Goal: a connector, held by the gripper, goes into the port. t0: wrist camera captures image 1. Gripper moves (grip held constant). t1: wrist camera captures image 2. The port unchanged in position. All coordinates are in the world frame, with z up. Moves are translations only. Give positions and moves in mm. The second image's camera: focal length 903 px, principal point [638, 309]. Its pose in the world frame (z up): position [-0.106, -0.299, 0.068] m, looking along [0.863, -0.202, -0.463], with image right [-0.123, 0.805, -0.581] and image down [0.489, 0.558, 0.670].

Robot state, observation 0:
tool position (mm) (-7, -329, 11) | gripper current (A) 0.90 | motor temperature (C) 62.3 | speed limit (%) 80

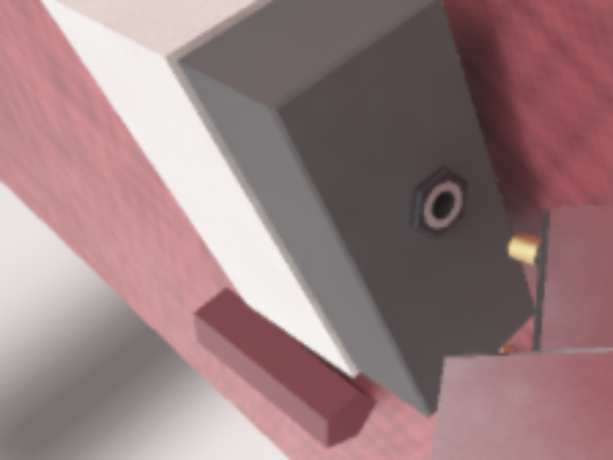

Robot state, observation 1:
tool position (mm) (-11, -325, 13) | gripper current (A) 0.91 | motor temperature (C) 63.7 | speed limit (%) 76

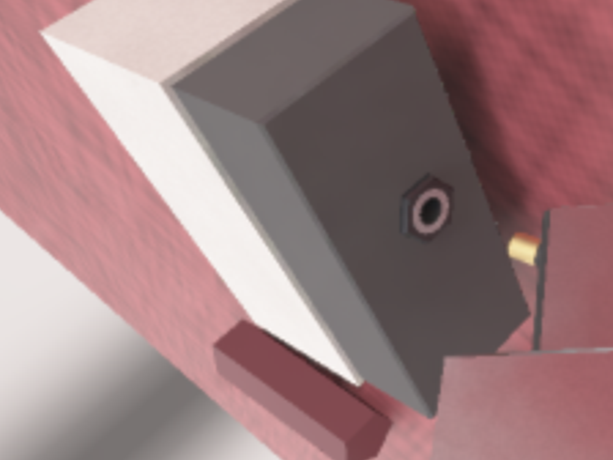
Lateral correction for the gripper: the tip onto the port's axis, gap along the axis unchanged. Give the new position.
(-10, -325, 13)
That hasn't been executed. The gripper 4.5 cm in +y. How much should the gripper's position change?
(0, 45, 0)
